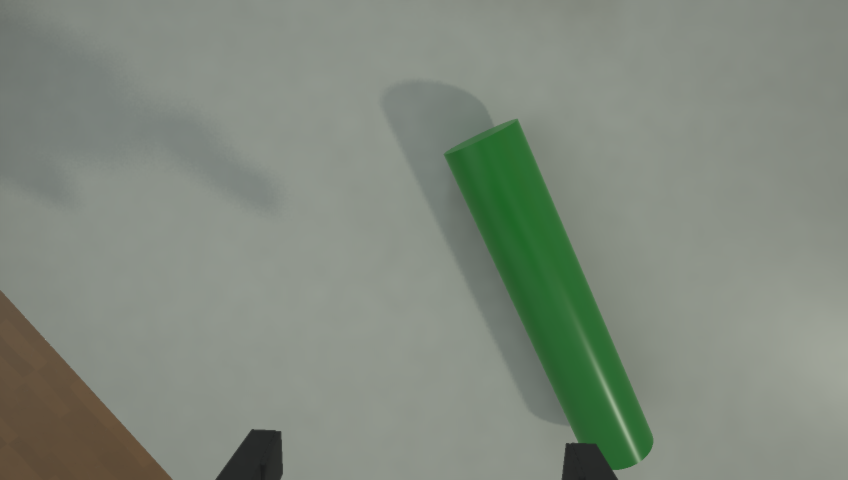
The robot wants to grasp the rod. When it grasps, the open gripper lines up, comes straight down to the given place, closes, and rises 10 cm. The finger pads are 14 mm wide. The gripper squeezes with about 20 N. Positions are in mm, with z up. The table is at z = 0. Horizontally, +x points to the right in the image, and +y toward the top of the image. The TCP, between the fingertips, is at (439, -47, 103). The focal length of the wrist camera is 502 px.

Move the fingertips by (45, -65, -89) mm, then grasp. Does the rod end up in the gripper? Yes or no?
No

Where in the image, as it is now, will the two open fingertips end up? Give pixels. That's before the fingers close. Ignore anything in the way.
(435, 449) and (602, 456)

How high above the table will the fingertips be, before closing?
13 mm
